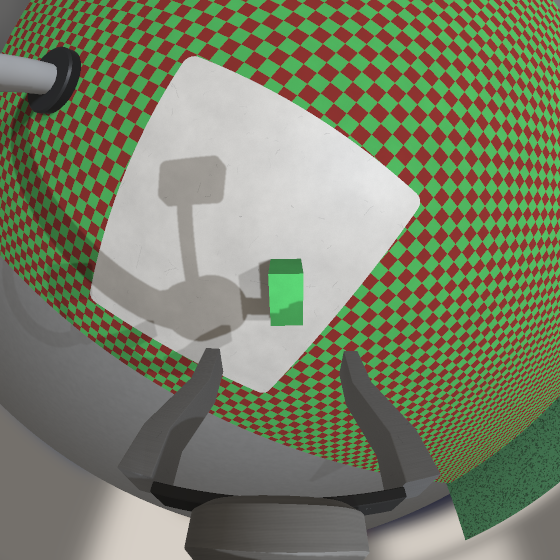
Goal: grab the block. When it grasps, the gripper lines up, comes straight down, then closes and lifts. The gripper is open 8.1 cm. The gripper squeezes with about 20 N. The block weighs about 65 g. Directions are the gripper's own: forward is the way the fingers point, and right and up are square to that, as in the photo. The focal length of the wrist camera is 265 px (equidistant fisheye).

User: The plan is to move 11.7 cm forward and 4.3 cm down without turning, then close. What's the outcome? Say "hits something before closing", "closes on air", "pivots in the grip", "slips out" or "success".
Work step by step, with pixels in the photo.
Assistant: Open fingertips: (246, 321) and (318, 322)
Their height above the table: 1.1 cm
Way in: clear.
Between the pads: nothing. They close 0.4 cm to the side of it.
Answer: closes on air
